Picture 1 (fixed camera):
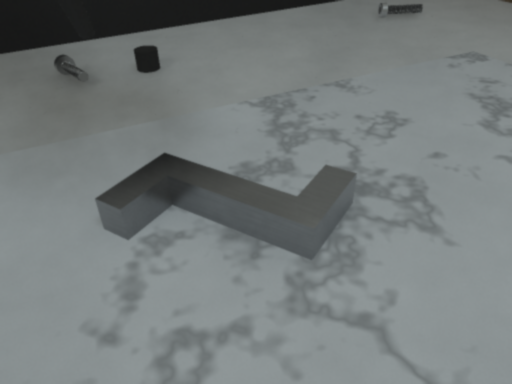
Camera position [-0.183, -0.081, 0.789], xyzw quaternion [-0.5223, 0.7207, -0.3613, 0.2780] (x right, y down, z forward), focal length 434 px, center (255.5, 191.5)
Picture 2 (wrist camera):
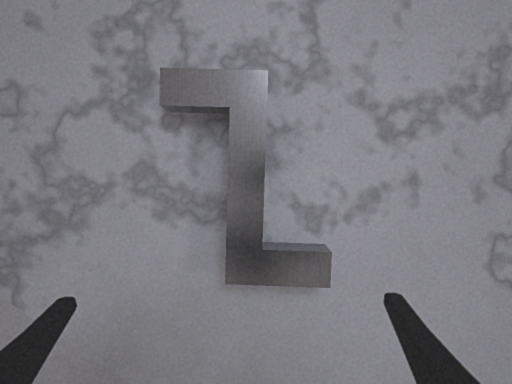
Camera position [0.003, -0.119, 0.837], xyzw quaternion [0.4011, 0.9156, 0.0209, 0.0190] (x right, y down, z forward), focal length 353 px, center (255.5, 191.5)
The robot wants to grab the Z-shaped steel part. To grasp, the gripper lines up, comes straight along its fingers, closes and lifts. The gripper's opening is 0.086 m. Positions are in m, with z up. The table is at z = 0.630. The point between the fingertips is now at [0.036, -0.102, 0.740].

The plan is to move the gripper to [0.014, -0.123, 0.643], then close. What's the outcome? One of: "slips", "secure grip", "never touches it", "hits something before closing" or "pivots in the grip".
secure grip

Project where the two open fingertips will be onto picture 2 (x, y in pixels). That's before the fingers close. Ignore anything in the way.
[165, 185] and [322, 182]

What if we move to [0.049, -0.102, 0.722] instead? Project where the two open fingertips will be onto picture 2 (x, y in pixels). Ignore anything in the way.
[77, 312] and [335, 309]

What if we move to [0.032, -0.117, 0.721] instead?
[79, 245] and [338, 241]
